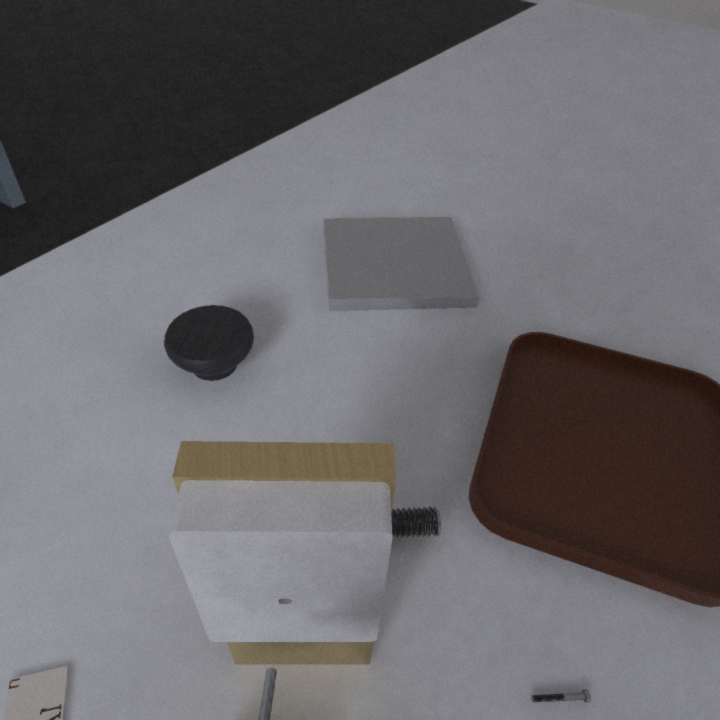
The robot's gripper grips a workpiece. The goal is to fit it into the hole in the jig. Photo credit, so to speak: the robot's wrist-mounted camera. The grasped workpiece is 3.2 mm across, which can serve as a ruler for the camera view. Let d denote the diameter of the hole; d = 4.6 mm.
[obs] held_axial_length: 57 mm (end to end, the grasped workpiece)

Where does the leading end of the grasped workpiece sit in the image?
[271, 671]

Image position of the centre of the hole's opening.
[285, 601]

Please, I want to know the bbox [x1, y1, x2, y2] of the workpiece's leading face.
[266, 666, 277, 675]

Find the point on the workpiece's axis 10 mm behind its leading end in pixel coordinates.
[267, 699]

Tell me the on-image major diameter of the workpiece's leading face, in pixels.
11 px

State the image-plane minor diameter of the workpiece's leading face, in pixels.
9 px

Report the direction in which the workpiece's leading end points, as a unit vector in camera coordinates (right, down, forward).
[-0.02, -0.27, 0.96]

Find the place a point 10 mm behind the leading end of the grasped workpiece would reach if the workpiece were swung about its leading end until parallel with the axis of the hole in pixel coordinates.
[268, 710]

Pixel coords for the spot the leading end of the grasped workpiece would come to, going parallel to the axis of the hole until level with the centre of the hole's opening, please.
[277, 601]

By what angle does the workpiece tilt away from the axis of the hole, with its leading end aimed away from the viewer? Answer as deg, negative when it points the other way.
29

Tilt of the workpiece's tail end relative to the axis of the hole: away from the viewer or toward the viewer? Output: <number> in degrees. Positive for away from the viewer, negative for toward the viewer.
-29

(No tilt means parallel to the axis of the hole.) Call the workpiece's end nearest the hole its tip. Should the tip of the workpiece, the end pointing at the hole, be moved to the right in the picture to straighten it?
No

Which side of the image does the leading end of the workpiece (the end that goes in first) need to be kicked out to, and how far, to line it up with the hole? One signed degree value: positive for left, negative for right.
3°
